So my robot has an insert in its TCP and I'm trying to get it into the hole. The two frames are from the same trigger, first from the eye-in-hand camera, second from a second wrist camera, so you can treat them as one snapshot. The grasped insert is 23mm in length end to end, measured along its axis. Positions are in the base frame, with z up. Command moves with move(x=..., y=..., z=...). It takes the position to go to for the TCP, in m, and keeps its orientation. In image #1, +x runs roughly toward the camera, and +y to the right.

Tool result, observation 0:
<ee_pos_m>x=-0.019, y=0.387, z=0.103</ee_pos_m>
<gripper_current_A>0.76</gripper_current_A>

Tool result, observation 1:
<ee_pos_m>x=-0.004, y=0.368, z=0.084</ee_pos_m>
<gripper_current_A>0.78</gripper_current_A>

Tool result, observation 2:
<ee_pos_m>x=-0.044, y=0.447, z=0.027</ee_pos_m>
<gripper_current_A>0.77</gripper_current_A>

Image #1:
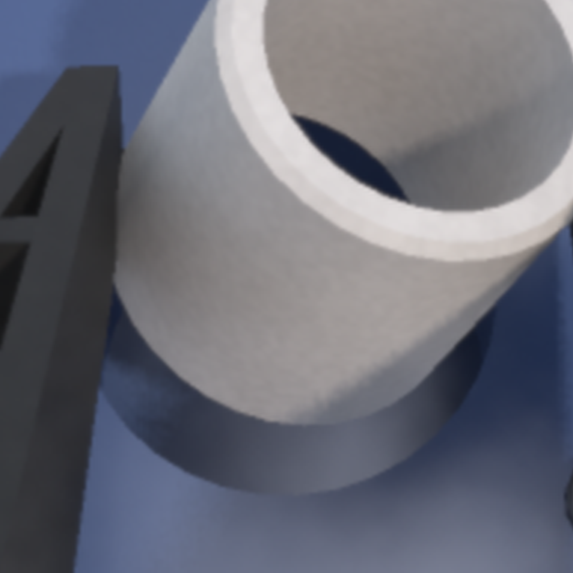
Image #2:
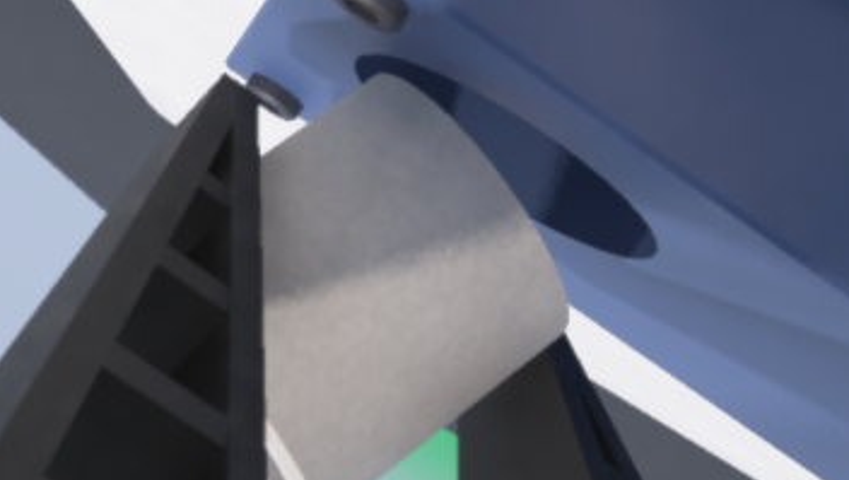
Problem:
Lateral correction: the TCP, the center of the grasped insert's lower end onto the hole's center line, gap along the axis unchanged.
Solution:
move(x=-0.043, y=0.447, z=0.027)
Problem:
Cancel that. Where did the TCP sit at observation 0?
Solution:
x=-0.019, y=0.387, z=0.103
